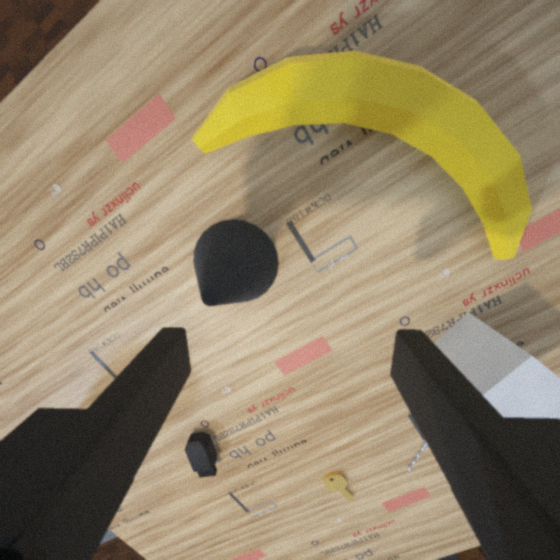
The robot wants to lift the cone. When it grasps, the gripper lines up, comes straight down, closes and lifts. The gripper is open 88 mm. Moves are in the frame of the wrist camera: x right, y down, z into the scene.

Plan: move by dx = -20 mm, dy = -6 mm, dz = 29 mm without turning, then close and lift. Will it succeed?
No.

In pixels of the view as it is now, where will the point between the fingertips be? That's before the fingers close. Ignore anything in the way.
[249, 326]

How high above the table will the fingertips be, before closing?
47 mm

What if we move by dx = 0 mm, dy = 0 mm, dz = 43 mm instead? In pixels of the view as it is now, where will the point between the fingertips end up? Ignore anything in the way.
[286, 333]

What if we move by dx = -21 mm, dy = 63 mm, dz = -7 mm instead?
[237, 511]

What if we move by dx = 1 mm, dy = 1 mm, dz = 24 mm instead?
[290, 342]

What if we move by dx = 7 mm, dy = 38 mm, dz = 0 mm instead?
[305, 440]
